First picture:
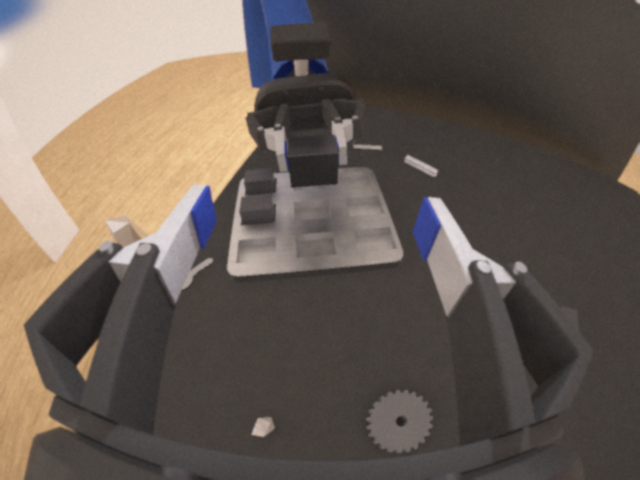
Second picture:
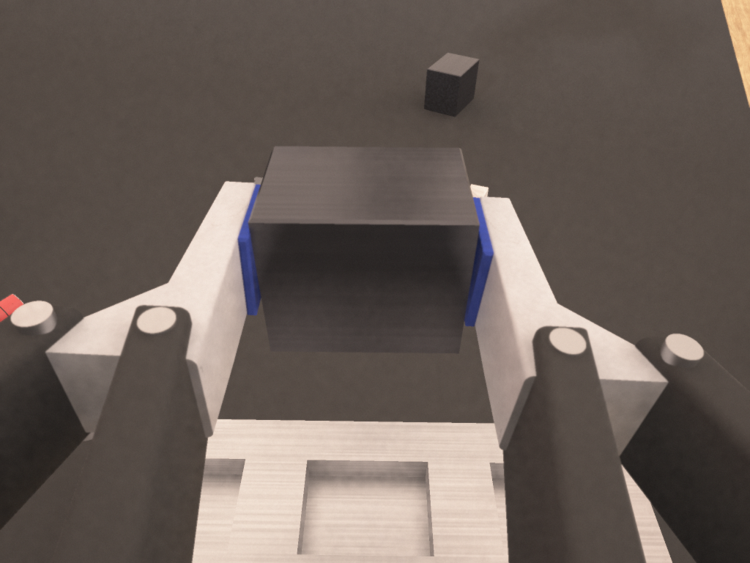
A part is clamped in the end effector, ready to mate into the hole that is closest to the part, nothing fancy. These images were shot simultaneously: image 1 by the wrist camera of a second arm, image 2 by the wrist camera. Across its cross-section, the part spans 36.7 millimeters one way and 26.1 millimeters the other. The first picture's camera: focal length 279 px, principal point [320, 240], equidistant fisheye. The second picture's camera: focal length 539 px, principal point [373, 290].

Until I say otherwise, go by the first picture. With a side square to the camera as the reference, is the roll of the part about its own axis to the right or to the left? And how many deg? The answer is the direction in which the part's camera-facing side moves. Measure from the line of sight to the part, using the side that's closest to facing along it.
Right, 3 degrees
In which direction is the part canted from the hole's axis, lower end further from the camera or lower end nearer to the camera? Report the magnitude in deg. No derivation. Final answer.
Further, 3 degrees
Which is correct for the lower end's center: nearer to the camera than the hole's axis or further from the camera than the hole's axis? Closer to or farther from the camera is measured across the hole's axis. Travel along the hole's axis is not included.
Nearer
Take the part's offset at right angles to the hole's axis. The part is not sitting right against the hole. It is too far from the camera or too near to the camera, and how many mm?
Too near to the camera, by 1.8 mm.
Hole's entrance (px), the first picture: [315, 244]
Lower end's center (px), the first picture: [313, 176]
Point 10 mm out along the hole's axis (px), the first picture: [315, 238]
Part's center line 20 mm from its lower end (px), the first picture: [312, 156]
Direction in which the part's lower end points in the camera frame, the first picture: [0.01, 0.61, 0.80]
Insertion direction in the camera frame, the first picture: [0.02, 0.64, 0.77]
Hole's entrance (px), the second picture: [366, 505]
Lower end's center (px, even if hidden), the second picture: [366, 308]
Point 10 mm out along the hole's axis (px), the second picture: [366, 490]
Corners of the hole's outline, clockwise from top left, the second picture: [307, 459], [427, 461], [434, 556], [296, 554]
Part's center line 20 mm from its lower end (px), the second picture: [365, 230]
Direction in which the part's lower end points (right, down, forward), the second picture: [0.00, 0.75, 0.66]
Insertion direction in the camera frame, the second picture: [-0.01, 0.72, 0.69]
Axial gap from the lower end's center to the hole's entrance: 89.9 mm
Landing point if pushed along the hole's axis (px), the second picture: [366, 499]
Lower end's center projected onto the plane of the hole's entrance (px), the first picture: [316, 245]
